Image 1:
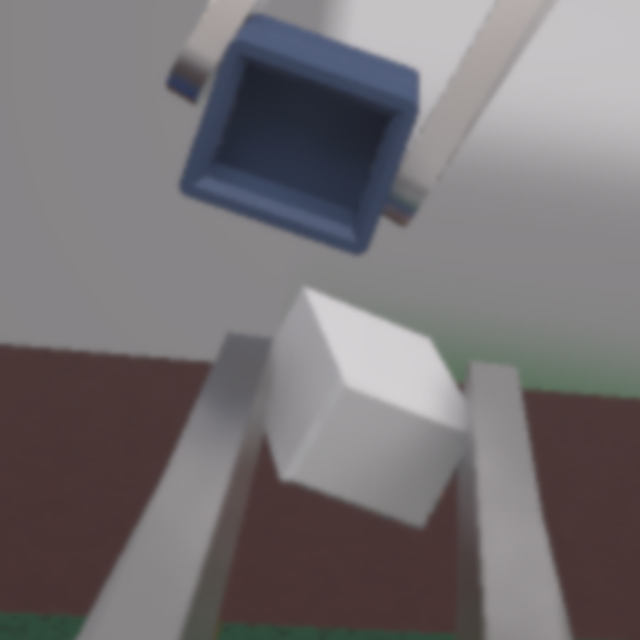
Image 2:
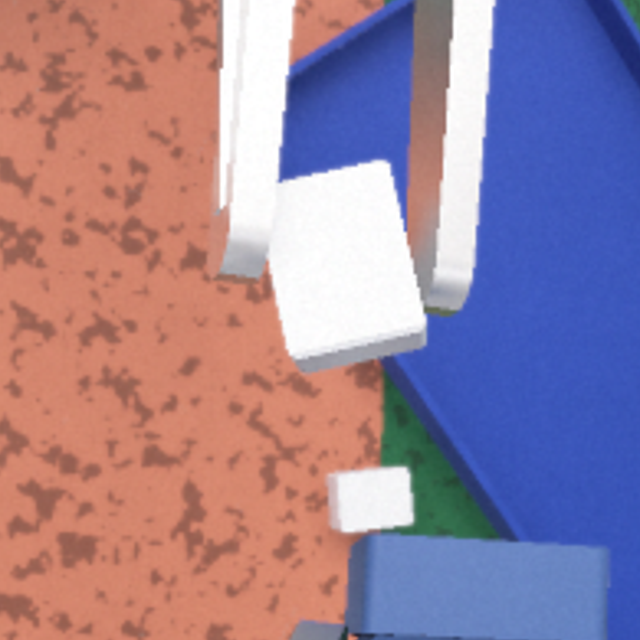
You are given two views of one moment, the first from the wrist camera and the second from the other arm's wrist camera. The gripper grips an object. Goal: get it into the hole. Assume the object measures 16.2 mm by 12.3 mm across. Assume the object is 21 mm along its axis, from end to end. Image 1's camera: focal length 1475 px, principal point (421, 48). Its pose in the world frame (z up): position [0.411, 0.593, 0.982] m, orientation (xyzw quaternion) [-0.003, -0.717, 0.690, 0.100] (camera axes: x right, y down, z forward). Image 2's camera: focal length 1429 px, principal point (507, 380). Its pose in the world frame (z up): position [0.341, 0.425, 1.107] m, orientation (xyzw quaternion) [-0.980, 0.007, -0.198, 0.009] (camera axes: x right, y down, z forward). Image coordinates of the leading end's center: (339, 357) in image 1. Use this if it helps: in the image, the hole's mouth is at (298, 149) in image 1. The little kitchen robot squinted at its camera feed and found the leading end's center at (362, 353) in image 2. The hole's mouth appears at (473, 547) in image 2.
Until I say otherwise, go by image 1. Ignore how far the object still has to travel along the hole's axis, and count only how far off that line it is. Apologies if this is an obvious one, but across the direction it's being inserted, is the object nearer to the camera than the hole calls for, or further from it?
further
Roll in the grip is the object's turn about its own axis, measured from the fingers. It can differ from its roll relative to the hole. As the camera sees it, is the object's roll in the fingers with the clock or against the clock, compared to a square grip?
with the clock
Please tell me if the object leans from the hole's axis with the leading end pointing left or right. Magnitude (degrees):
left, 16°
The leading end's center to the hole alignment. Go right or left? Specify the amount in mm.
left, 11 mm
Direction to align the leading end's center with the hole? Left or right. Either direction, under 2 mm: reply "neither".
left
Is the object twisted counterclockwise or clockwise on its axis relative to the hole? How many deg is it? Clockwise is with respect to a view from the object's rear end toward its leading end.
clockwise, 9°
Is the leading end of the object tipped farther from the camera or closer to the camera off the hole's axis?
closer
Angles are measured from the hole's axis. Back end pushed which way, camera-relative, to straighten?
Toward the camera.
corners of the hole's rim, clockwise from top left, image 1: (244, 65), (392, 118), (350, 230), (204, 179)
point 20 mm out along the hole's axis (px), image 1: (282, 191)
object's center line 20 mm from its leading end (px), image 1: (381, 450)
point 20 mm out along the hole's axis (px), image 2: (482, 368)
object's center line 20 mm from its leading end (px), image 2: (326, 197)
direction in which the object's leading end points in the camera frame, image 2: [0.23, 0.96, -0.14]
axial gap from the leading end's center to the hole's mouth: 24 mm
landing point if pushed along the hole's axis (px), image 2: (349, 550)
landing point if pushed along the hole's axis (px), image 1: (350, 286)
